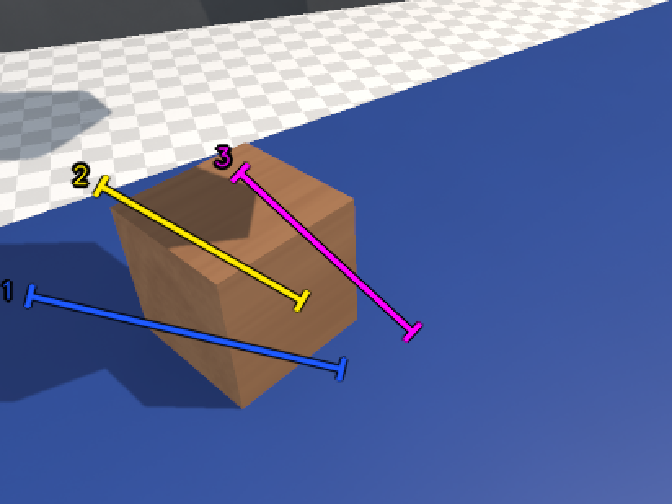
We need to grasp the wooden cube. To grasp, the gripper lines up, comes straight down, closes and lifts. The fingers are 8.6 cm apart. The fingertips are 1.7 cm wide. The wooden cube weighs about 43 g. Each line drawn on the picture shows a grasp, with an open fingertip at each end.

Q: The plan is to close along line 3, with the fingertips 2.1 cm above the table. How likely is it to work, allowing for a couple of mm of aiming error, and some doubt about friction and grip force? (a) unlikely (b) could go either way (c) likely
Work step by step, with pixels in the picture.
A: Open fingertips: [239, 172] and [412, 332]
Way in: clear.
The fingers overlap it by 2.0 cm from their tips.
Width at the pads: 4.2 cm
Once gripped, the pads press on it head-on.
Weight: about 43 g
Center of mass: [244, 267], 1.9 cm horizontally from the middle of where it's gripped
The pads can hold that.
Answer: c
